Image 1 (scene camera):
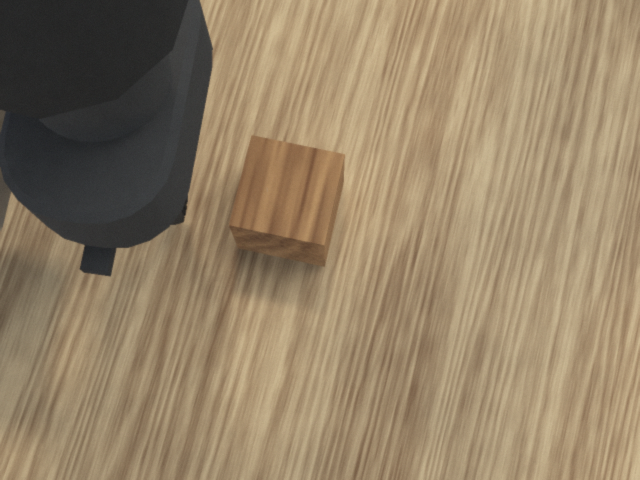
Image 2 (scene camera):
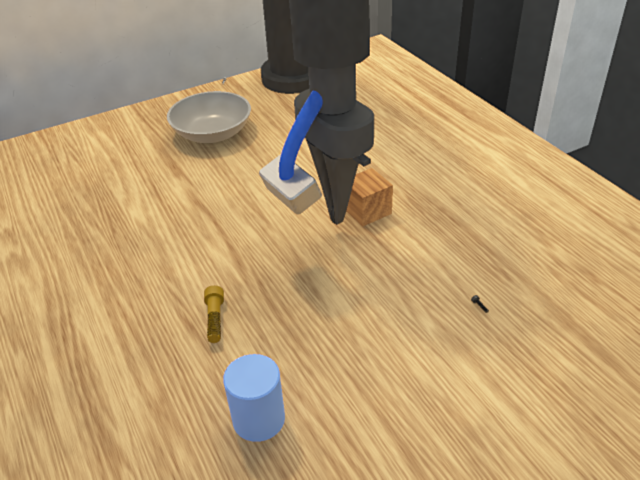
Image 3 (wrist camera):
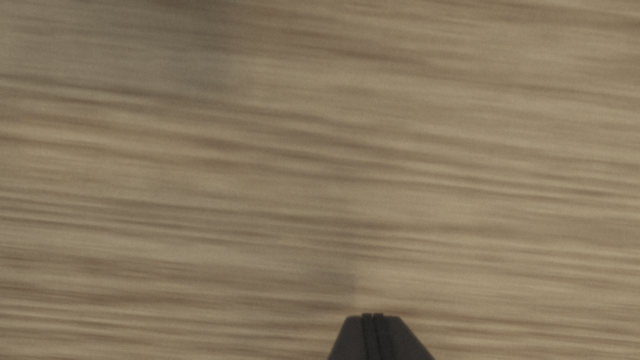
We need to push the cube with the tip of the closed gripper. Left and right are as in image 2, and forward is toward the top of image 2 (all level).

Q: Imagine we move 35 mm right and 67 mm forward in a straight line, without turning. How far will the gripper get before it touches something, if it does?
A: About 24 mm
